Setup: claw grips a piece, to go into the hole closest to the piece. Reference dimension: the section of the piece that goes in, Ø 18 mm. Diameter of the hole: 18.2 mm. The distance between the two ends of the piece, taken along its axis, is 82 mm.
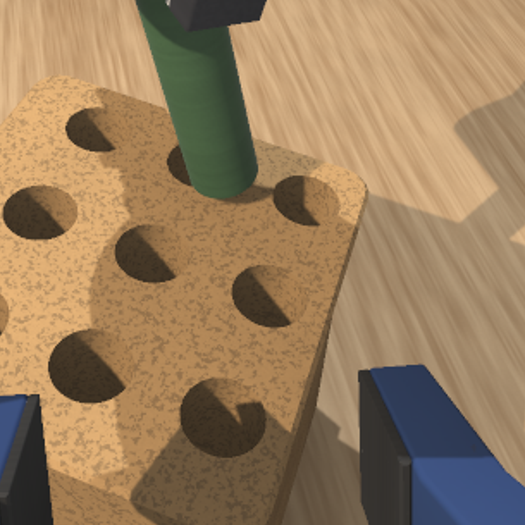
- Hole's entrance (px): (200,163)
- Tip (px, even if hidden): (225,176)
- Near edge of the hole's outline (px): (196,187)
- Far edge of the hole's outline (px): (205,141)
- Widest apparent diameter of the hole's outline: 67 px
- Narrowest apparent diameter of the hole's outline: 47 px
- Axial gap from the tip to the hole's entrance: 3.9 mm
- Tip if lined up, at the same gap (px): (202,153)
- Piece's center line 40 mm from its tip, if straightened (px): (249,54)
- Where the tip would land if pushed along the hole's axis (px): (223,187)
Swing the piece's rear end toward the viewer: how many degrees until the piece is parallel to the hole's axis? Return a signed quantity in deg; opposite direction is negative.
-6
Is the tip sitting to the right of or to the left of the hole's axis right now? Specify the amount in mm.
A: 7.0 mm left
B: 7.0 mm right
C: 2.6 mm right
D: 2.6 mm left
B
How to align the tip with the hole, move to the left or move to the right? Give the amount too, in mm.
Left, 7.0 mm
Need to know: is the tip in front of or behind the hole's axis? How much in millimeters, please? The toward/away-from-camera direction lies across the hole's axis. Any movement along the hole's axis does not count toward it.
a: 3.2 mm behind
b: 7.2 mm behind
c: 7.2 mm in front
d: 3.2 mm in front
c
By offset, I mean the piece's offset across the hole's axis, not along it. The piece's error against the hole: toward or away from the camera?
Toward
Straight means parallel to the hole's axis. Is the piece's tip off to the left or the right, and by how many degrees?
The right, 17°
